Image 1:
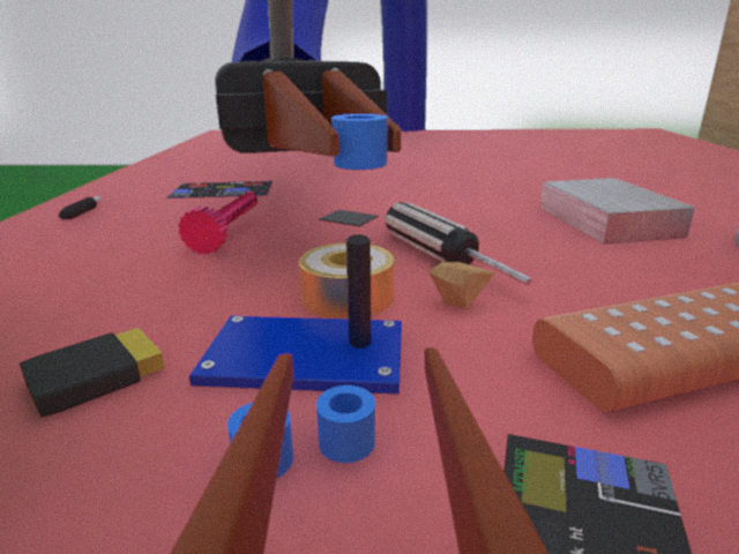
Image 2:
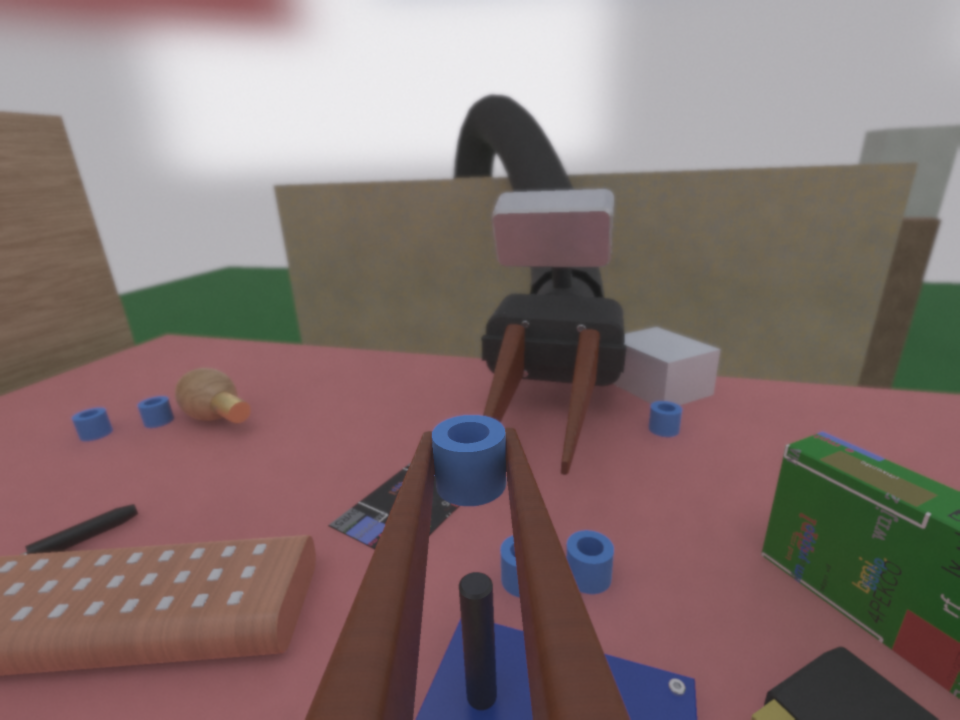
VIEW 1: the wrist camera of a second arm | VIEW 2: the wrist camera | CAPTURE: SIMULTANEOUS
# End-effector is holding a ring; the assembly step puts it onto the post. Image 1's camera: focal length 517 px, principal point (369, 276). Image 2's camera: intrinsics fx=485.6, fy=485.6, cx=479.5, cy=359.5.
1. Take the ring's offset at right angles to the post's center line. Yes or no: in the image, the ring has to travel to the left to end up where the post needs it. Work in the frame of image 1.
Yes
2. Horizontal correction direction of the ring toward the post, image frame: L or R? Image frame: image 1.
L
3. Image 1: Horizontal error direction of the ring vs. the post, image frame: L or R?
R
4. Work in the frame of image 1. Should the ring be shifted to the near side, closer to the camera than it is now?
No
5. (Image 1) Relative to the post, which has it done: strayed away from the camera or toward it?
toward
